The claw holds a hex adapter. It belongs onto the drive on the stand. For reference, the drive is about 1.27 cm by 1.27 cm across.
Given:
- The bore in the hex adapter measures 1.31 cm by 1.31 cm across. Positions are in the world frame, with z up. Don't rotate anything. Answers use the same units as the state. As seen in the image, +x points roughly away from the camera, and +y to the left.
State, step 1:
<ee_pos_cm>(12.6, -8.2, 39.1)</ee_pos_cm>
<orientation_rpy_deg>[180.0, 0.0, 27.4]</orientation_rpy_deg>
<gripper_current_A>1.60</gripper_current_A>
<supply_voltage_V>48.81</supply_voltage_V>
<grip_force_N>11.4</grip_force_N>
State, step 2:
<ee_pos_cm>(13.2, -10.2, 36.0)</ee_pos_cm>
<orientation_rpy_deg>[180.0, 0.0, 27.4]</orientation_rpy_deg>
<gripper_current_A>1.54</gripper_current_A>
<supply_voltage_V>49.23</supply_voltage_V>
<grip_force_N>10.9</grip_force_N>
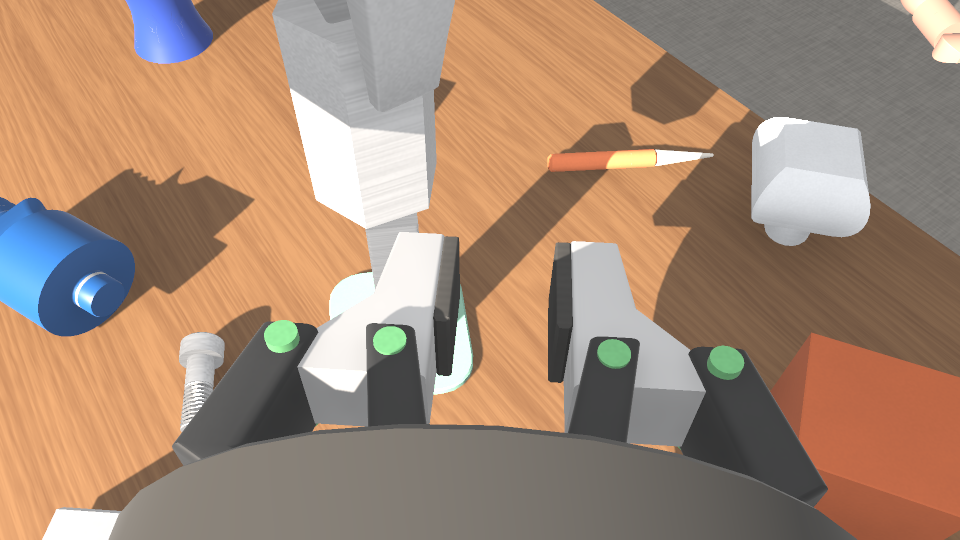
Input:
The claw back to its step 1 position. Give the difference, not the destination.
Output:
(-0.6, 2.0, 3.1)
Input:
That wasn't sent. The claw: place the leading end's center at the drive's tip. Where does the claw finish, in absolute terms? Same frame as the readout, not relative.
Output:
(14.0, -10.4, 34.2)
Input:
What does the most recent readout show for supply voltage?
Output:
49.23 V
